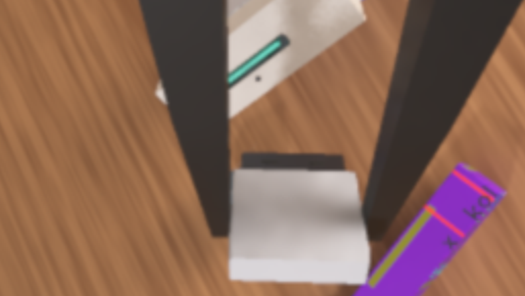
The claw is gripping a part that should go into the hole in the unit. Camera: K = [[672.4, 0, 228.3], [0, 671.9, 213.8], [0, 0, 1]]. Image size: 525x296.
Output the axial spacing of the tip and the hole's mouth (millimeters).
25
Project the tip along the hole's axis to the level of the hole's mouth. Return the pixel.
(290, 117)
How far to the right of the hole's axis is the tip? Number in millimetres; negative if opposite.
14
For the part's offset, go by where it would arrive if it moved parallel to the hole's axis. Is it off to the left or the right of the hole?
right
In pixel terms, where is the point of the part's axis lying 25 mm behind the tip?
(294, 207)
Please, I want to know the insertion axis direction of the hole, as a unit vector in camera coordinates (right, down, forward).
[0.04, -0.62, 0.79]
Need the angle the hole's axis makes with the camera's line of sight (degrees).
26
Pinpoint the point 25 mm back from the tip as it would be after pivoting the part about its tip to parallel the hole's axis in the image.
(294, 207)
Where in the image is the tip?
(292, 158)
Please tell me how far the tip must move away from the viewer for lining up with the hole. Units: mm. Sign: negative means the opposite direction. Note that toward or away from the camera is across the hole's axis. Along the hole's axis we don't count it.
-19
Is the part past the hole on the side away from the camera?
Yes
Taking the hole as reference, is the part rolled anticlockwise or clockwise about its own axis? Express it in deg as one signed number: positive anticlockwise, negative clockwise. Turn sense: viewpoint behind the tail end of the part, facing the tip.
-40
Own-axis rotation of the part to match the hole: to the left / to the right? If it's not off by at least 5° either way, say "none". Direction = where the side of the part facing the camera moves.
Left
